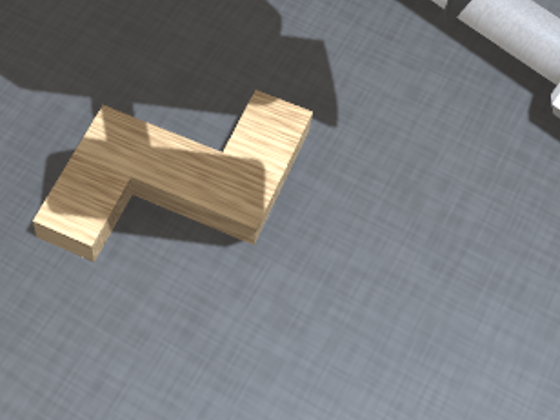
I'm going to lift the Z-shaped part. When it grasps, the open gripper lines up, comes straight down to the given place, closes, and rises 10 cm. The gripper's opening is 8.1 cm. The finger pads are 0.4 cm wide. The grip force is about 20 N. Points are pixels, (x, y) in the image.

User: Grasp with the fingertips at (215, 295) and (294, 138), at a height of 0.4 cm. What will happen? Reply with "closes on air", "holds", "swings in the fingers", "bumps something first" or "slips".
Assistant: bumps something first
